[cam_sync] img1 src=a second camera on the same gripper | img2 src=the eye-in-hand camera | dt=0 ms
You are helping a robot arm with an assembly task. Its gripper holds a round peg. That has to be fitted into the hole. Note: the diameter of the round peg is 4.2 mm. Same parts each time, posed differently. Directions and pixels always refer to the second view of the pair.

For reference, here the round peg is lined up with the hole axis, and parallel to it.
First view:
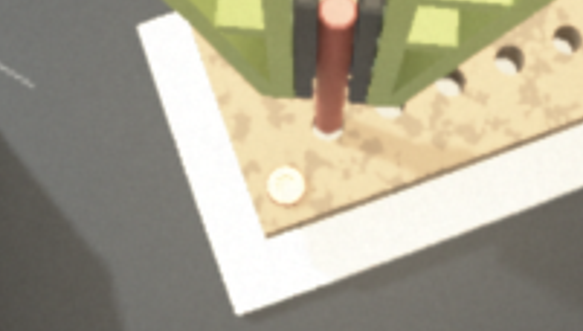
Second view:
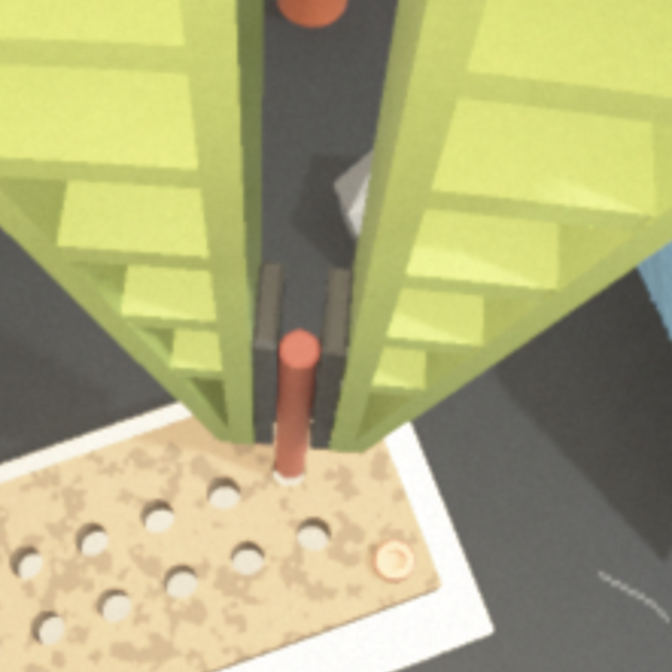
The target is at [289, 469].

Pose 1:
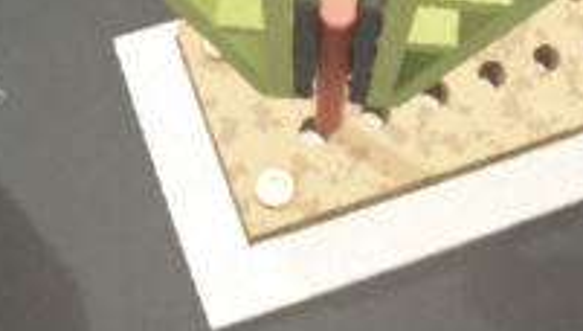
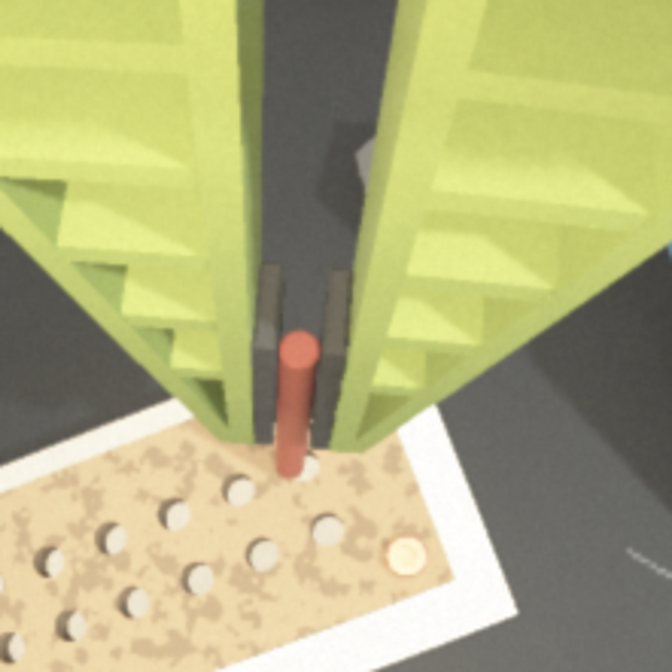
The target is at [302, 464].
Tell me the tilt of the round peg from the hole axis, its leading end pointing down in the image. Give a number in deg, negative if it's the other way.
6
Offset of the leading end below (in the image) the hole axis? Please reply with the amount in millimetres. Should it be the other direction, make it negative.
0.6
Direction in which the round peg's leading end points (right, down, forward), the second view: [-0.03, 0.27, 0.96]

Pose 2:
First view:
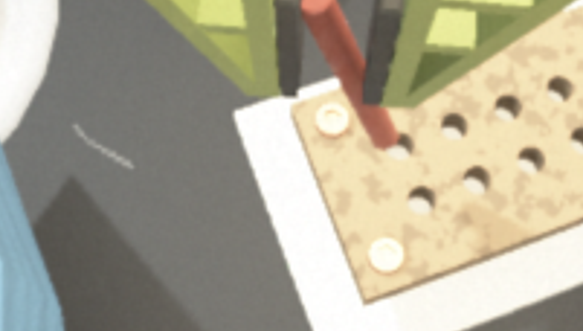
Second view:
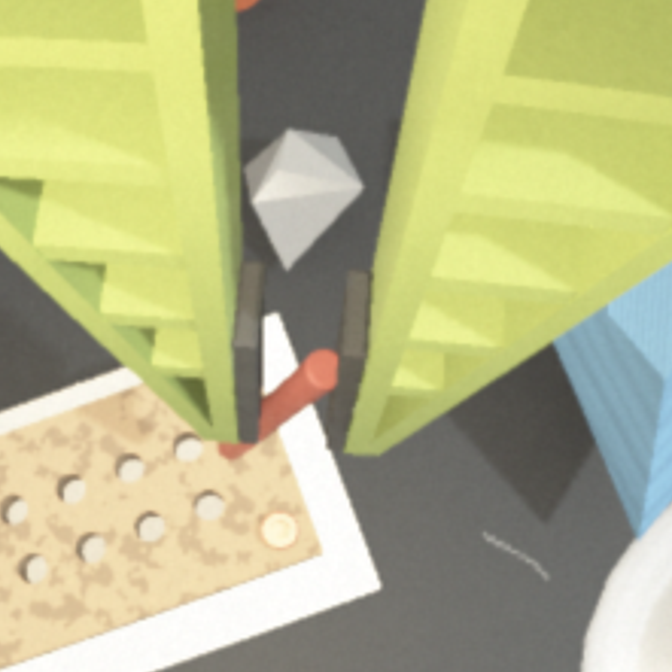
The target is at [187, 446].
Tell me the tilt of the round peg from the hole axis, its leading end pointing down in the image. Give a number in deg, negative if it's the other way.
0
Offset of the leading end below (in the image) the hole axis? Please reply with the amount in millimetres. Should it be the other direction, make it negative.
3.5
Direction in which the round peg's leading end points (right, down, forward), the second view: [-0.26, 0.17, 0.95]

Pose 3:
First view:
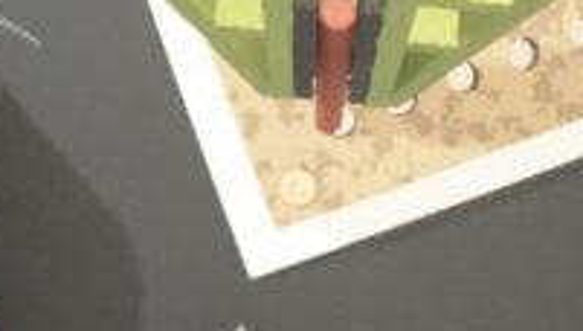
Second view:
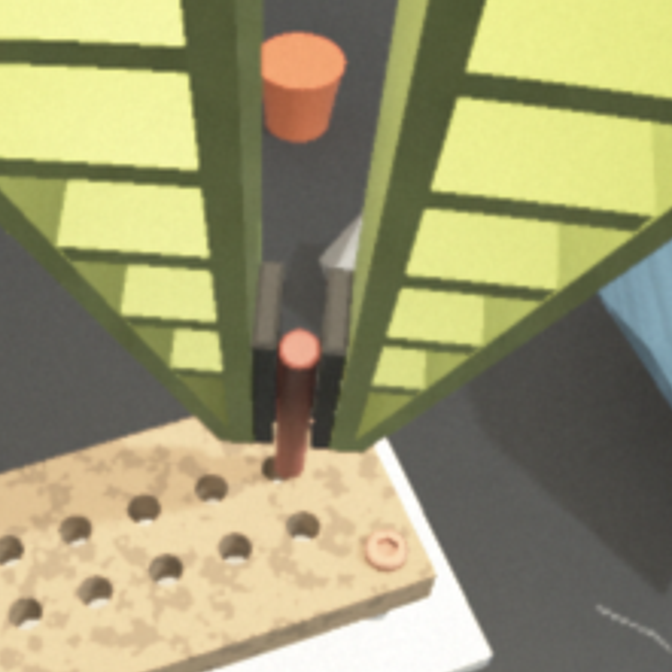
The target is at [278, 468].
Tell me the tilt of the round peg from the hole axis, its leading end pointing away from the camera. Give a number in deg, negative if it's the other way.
17
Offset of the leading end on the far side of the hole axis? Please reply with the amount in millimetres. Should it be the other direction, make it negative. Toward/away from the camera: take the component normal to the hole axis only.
-0.1
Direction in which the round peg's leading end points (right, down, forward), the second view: [-0.03, 0.27, 0.96]

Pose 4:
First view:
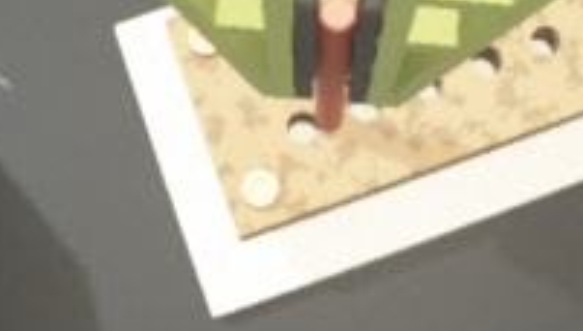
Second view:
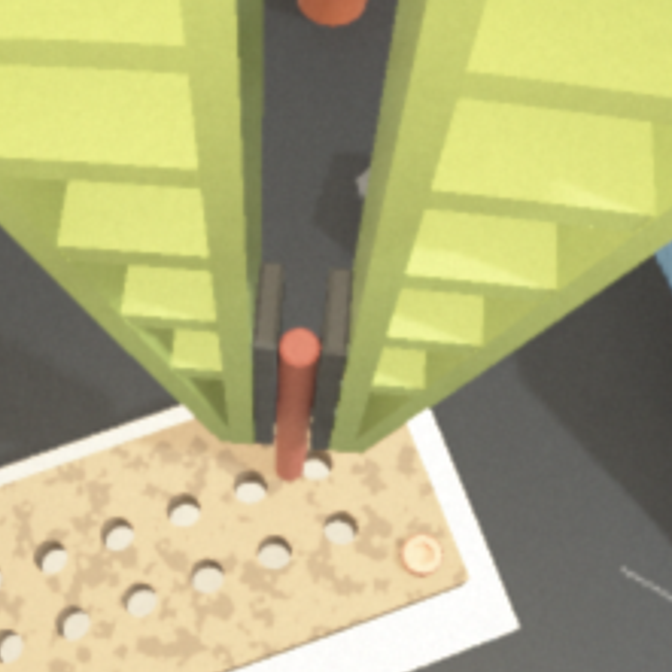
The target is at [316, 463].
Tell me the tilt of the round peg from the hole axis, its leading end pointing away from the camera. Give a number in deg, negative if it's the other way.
0
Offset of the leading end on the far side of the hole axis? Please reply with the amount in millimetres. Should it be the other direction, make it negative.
-1.4
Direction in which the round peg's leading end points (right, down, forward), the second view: [-0.03, 0.28, 0.96]

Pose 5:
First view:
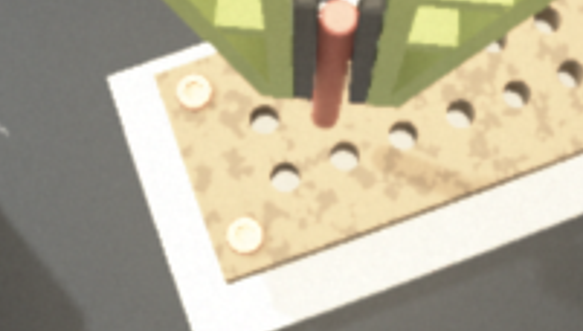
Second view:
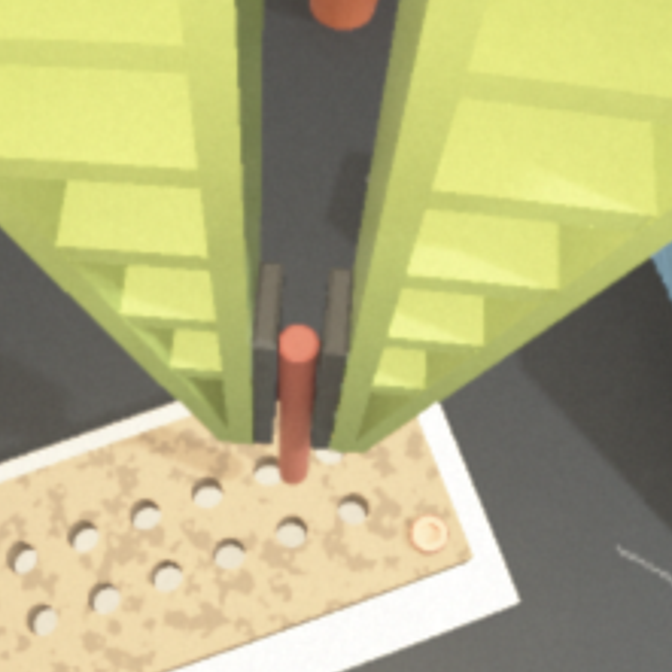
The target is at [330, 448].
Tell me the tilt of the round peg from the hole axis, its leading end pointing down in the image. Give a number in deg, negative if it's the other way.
2
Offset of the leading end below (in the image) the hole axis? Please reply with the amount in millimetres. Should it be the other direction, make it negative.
6.6
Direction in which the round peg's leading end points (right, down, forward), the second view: [-0.02, 0.30, 0.95]
